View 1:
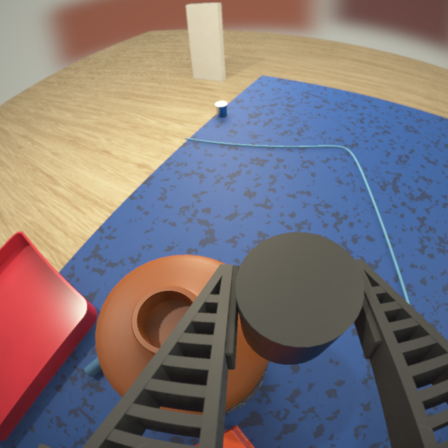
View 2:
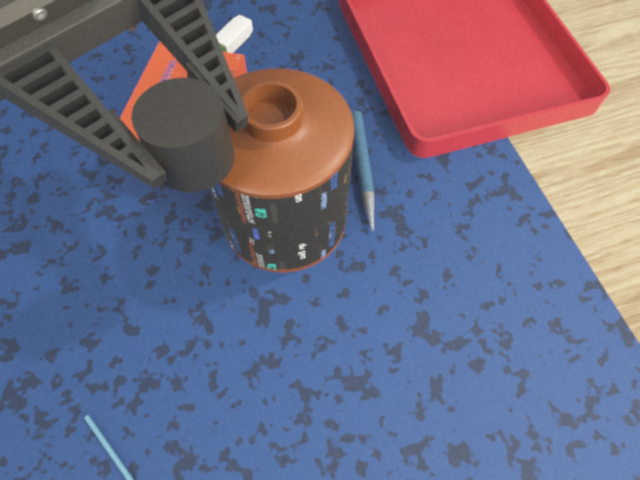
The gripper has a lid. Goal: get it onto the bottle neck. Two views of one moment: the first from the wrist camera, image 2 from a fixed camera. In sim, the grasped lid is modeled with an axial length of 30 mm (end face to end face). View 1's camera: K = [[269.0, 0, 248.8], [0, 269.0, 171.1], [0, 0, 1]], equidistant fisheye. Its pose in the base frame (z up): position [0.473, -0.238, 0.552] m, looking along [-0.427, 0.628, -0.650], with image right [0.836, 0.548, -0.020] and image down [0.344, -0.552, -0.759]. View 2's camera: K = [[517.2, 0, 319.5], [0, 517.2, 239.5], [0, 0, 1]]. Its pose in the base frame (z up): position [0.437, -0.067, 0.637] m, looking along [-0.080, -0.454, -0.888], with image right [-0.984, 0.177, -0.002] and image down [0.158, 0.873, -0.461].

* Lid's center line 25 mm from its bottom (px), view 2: (180,119)
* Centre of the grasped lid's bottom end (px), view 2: (194,159)
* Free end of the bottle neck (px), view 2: (270,103)
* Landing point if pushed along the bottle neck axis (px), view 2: (194,159)
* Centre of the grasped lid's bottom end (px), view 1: (289,319)
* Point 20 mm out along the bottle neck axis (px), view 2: (266,70)
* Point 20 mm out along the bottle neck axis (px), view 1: (149,297)
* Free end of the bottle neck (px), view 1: (166,318)
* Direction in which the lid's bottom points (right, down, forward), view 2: [0.00, 0.46, 0.89]
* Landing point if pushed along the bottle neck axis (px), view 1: (289,319)
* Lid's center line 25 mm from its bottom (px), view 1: (299,291)
